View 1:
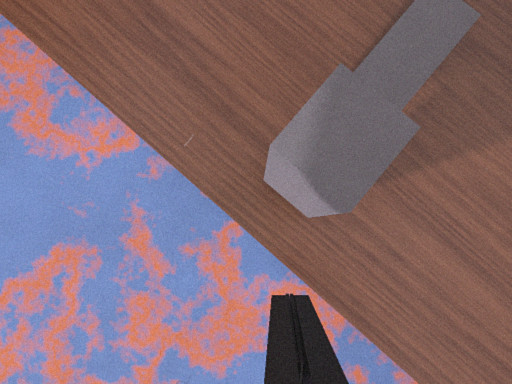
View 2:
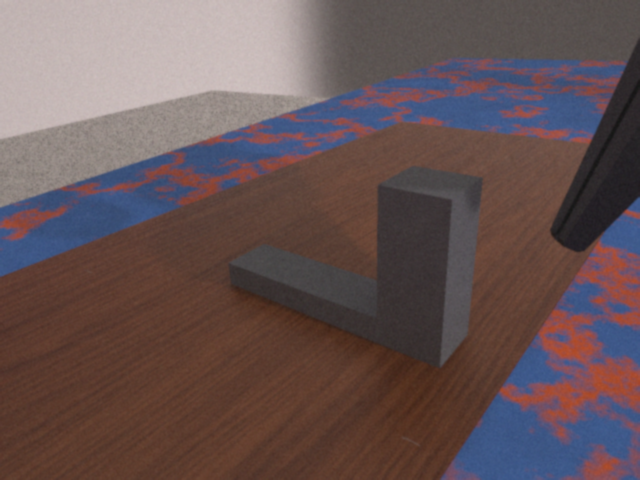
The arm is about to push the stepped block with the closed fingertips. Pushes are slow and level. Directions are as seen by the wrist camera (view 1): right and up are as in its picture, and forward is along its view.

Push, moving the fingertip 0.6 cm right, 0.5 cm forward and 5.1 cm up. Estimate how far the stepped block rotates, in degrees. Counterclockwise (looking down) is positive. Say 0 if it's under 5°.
-12

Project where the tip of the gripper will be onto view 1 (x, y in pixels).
(306, 132)

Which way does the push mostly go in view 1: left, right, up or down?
up

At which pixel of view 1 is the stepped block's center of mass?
(348, 126)

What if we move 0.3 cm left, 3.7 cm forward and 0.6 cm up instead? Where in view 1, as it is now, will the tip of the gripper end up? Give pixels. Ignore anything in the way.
(272, 259)

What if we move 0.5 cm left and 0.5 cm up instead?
(272, 285)

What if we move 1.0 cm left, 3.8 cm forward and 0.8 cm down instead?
(255, 291)

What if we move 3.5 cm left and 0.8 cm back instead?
(163, 312)
